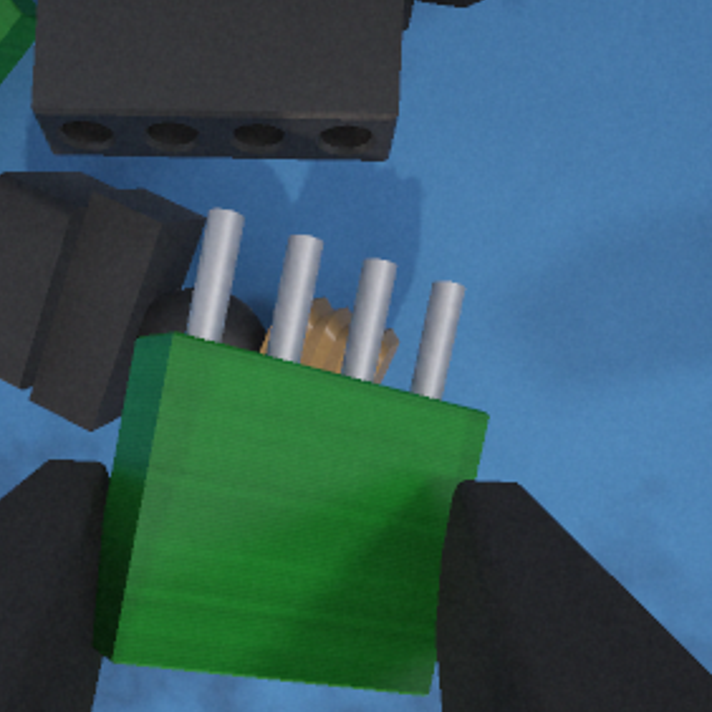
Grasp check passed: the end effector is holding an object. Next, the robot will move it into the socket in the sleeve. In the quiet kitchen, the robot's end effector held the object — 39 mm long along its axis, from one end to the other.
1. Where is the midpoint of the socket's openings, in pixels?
[215, 138]
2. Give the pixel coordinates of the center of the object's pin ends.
[343, 251]
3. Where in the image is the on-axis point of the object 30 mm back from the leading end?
[279, 573]
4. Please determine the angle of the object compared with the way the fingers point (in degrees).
56°
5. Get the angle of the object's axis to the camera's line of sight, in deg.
77°
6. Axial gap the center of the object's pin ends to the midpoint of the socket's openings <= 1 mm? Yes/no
No
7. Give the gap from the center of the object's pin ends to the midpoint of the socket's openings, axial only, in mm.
10 mm
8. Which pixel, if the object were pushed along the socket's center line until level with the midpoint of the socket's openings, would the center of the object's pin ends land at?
[348, 141]
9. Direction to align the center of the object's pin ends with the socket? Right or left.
Left
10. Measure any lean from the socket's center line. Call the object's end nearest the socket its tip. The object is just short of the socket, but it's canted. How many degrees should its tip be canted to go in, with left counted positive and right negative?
+8°
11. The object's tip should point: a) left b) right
a
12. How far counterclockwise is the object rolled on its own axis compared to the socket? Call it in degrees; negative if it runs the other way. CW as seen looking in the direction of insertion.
-29
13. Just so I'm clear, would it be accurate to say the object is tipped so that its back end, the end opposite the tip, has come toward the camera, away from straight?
No
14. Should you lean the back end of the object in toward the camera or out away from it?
toward
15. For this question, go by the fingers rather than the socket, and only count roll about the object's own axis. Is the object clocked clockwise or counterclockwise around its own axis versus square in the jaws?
Clockwise
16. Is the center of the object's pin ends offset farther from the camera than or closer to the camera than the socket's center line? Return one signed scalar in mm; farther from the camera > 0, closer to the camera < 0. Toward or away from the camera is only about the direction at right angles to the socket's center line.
0
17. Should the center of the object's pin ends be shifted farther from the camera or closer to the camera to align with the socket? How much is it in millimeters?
0 mm
